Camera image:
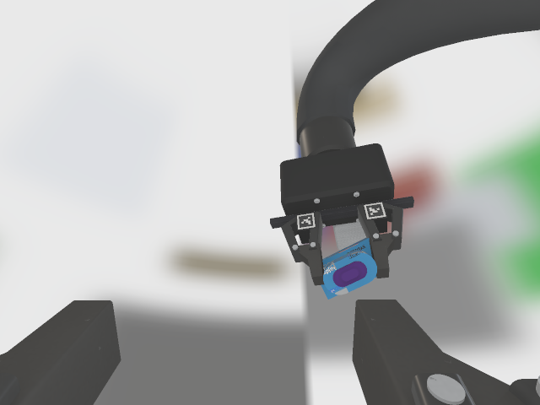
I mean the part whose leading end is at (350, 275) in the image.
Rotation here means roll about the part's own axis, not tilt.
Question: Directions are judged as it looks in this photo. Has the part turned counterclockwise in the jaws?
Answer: Yes
